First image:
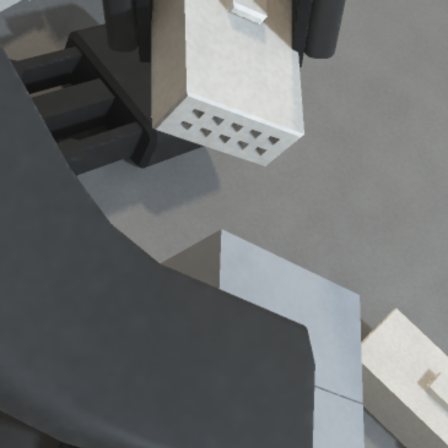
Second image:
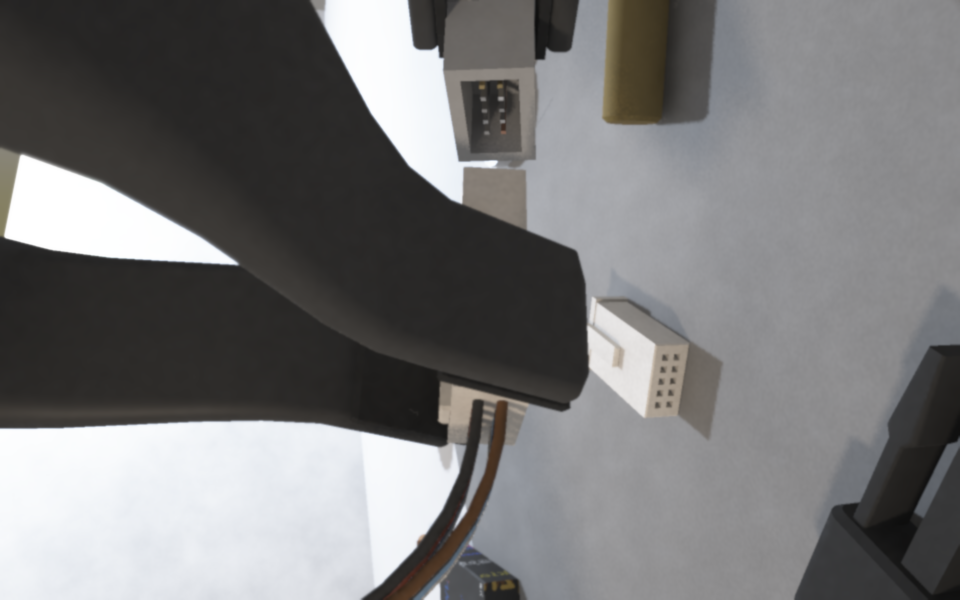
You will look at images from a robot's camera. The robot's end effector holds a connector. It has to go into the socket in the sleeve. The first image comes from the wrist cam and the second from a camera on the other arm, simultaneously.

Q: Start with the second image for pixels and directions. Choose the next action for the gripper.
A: Swing the connector's tail end 4 degrees away from the viewer, pivoting on its leading end. Turn it 8 degrees anticlockwise, as seen from its tail end. Move the connector 0.0042 m away from the viewer. Then slide it straight in.
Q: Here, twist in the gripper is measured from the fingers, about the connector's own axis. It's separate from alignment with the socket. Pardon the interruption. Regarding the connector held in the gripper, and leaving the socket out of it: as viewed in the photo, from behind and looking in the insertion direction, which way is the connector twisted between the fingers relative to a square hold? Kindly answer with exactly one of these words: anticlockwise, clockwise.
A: anticlockwise
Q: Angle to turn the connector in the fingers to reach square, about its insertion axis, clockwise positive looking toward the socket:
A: +32°
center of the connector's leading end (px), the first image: (228, 133)
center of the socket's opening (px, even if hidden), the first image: (254, 283)
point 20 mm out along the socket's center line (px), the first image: (257, 129)
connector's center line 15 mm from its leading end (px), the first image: (224, 25)
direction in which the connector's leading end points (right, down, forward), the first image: [0.02, 0.94, -0.34]
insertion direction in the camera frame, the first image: [-0.04, 0.93, -0.38]
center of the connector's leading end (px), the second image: (489, 205)
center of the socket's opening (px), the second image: (492, 118)
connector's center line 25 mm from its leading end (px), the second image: (487, 385)
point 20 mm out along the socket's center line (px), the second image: (490, 239)
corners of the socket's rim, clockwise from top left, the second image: (460, 81), (518, 79), (521, 152), (470, 153)
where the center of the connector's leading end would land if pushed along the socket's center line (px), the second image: (491, 99)
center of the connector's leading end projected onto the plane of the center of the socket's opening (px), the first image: (224, 271)
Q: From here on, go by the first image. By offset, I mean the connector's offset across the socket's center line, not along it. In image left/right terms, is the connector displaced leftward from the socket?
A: Yes
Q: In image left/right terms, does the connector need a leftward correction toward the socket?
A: No
